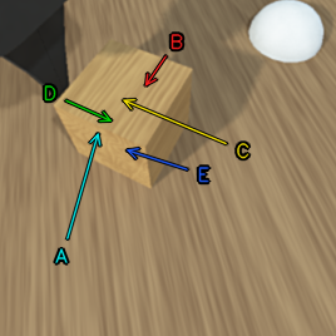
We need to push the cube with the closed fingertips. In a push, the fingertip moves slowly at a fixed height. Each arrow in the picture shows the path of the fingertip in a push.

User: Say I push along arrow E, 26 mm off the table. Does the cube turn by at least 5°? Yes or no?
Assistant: Yes
